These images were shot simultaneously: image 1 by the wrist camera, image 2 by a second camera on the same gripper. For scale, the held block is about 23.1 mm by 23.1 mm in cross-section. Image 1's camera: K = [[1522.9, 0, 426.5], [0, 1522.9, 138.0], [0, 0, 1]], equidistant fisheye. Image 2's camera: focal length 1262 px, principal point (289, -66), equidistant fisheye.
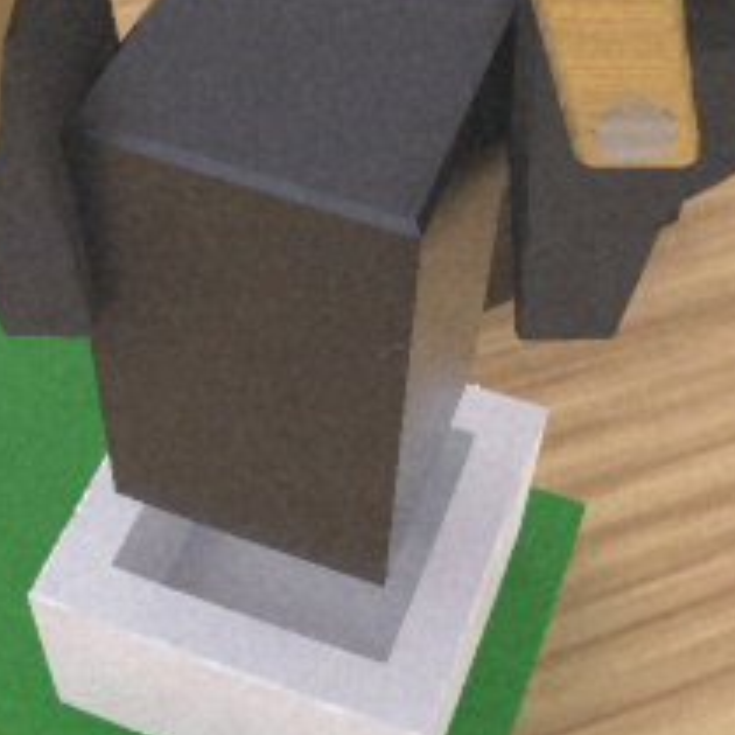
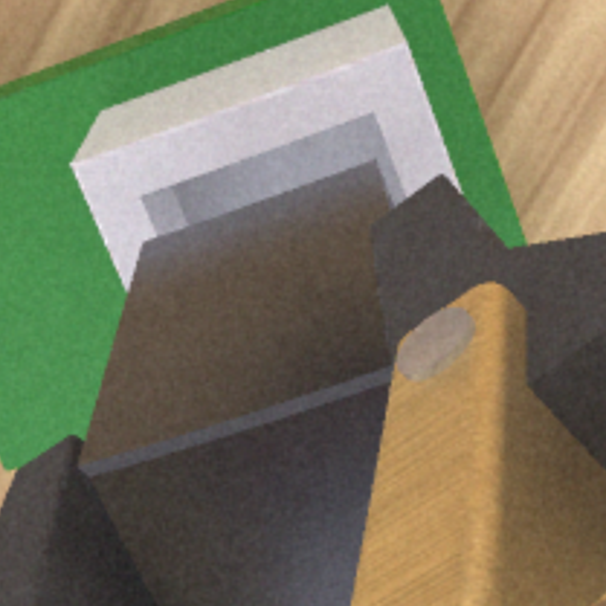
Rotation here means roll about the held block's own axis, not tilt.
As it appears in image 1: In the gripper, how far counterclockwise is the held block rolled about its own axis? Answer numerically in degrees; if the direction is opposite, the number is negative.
-18

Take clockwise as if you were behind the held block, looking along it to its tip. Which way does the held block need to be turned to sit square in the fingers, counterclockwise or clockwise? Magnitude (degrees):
18° counterclockwise
